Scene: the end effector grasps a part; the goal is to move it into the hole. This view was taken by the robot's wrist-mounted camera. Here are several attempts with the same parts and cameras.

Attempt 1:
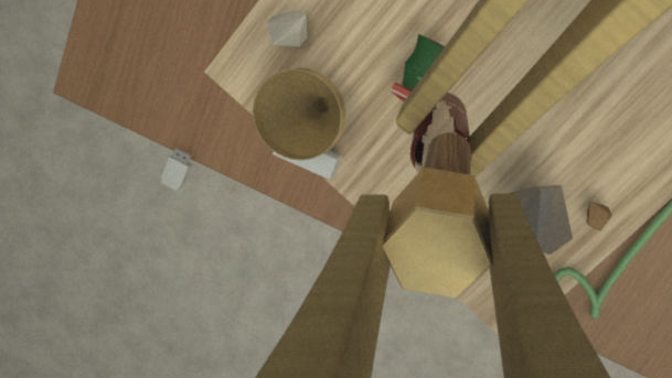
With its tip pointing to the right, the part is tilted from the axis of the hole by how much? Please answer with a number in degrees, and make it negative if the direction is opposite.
3
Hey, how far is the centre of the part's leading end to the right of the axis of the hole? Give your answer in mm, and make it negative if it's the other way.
2.4
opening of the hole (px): (441, 153)
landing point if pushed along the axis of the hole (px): (449, 151)
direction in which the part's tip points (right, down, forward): [0.06, -0.38, 0.92]

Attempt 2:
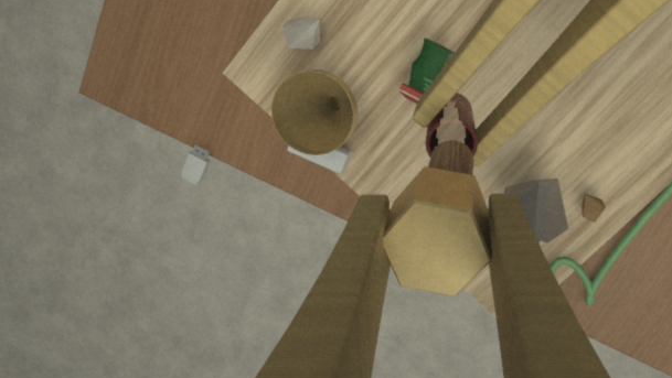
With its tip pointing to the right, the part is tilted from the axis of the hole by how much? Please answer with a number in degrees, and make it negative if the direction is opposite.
5
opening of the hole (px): (451, 144)
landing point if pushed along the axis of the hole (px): (451, 130)
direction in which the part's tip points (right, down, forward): [0.09, -0.31, 0.95]

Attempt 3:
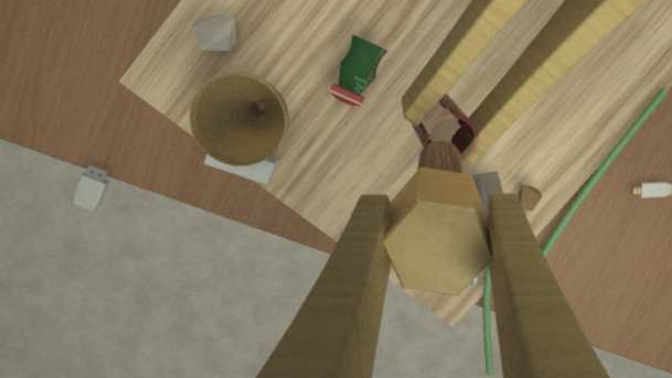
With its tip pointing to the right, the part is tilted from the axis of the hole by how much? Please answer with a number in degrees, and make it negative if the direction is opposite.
12
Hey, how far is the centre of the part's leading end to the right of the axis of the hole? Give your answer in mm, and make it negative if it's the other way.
-6.9
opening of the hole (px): (451, 141)
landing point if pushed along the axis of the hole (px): (430, 142)
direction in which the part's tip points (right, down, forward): [0.01, -0.31, 0.95]

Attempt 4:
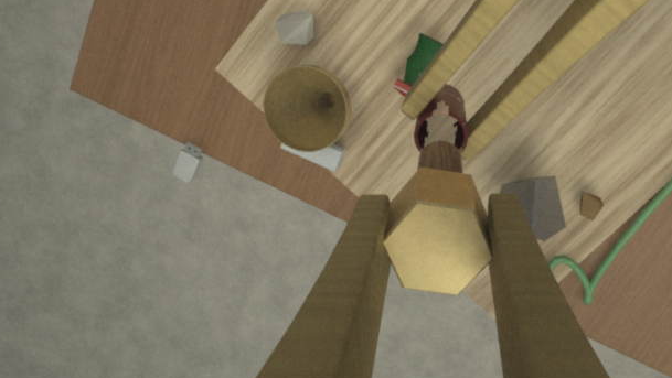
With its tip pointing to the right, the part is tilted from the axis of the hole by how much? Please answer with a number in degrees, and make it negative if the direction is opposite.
0
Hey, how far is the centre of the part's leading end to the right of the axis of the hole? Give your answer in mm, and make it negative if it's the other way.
0.0
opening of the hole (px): (441, 136)
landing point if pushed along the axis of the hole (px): (441, 136)
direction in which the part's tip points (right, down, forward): [0.01, -0.31, 0.95]

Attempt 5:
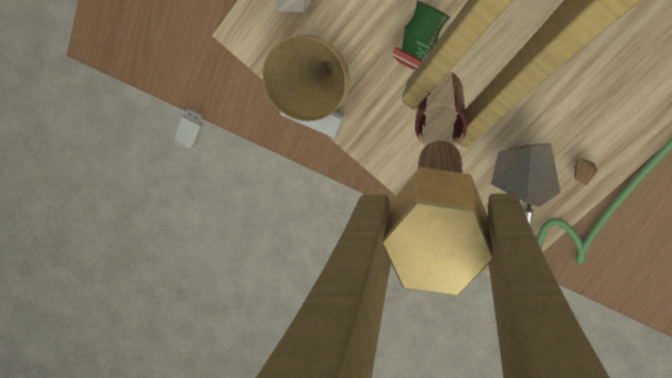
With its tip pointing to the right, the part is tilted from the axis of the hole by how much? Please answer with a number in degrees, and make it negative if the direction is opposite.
0
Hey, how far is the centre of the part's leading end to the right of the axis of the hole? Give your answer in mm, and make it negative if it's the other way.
-0.1
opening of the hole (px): (440, 127)
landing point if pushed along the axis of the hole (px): (440, 122)
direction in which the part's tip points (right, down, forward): [0.01, -0.31, 0.95]

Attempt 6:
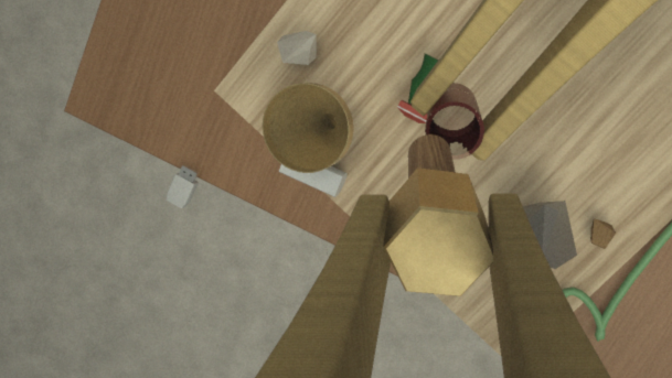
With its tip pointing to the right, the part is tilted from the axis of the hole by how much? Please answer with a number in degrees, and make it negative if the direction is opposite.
-4
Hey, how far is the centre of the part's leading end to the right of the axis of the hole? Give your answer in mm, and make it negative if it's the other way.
-7.2
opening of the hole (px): (454, 130)
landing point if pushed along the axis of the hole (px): (430, 146)
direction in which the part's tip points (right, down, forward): [-0.07, -0.36, 0.93]

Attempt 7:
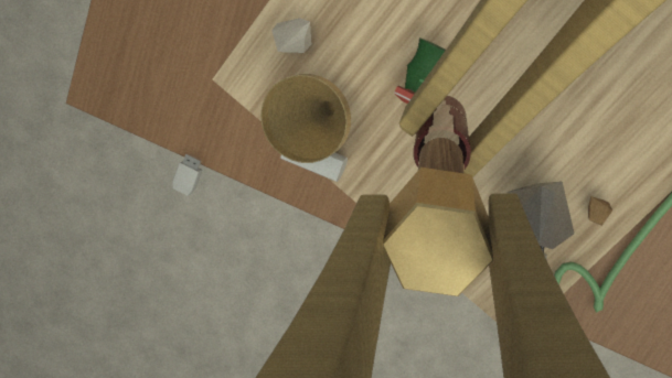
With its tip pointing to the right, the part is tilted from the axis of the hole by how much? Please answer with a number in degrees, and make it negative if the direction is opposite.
0
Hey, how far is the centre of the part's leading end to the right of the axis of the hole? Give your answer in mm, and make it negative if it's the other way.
-0.2
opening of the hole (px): (441, 153)
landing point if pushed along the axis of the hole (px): (441, 145)
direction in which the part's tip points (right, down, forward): [0.01, -0.34, 0.94]

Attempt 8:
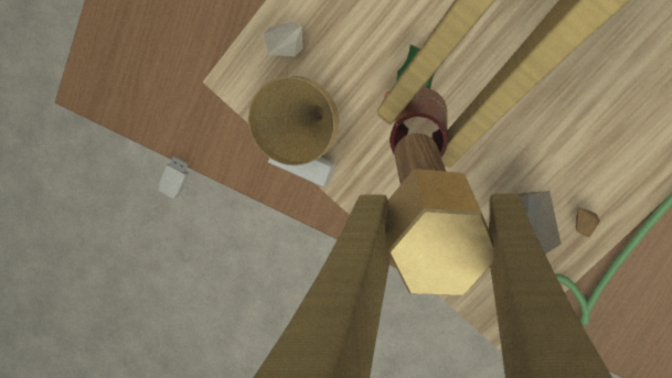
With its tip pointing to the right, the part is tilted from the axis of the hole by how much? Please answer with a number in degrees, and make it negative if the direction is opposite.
-10
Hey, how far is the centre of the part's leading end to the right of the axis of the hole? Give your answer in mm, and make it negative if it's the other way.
-0.1
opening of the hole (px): (418, 141)
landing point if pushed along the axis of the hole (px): (418, 141)
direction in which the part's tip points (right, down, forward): [-0.16, -0.38, 0.91]
